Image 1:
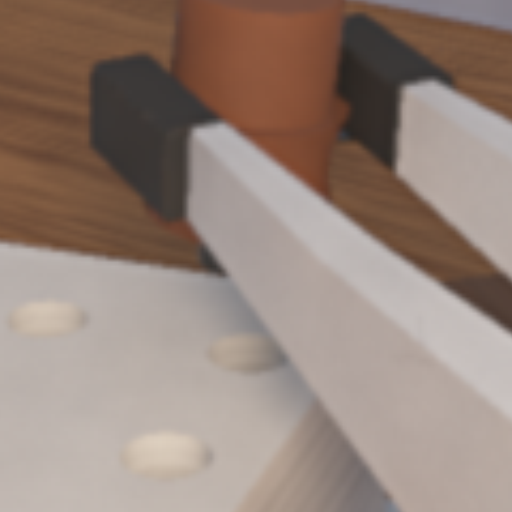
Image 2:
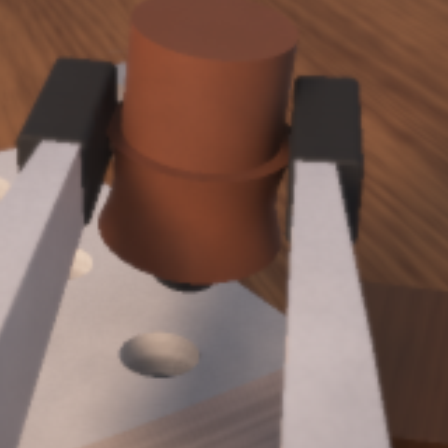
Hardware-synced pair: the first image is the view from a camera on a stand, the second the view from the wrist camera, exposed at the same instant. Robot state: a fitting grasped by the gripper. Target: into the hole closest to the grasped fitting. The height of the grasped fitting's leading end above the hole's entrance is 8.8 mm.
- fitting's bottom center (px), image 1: (233, 263)
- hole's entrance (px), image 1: (249, 353)
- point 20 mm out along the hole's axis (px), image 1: (246, 211)
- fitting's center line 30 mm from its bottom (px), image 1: (255, 53)
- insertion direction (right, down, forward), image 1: [0.05, 0.97, 0.25]
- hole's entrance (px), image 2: (159, 354)
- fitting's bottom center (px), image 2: (185, 272)
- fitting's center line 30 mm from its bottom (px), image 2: (206, 90)
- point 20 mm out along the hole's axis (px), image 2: (159, 233)
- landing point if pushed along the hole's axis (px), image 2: (184, 322)
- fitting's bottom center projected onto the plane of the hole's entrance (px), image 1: (235, 323)
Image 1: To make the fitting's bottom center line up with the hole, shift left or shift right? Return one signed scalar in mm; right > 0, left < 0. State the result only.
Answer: 1.8
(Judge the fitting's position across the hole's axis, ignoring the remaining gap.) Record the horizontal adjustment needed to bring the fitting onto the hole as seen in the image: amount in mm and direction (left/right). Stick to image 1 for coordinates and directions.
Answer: 1.8 mm right
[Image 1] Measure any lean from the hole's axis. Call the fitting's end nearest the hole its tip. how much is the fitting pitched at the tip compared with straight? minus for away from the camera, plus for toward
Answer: -2°
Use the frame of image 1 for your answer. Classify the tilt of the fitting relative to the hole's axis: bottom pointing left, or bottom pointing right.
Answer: left
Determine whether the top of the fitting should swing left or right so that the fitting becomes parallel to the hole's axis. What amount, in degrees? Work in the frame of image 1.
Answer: left, 7 degrees
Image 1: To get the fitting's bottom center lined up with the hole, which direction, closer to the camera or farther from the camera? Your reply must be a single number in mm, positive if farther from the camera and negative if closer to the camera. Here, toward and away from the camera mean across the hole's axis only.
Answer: -8.8
